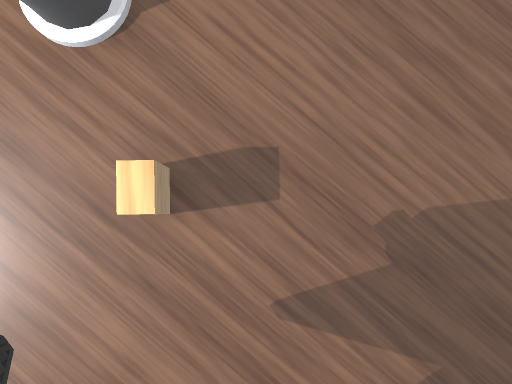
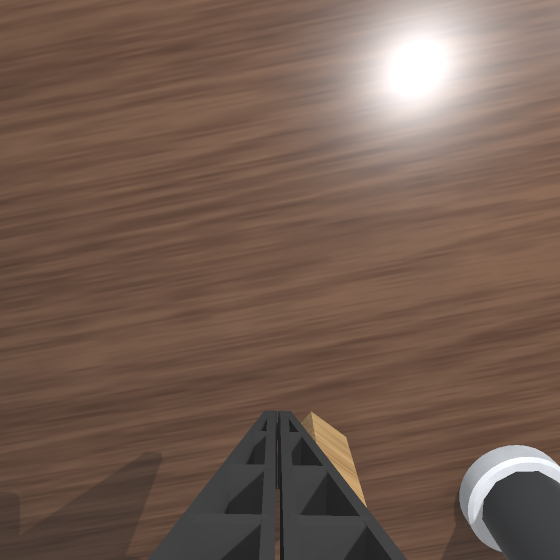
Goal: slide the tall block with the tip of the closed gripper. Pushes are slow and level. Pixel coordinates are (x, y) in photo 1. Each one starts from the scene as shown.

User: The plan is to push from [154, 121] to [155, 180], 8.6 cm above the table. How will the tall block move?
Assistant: It starts to tip over.

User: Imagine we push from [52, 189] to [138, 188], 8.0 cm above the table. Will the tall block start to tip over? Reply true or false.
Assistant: true

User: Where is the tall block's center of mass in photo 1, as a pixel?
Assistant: [145, 189]
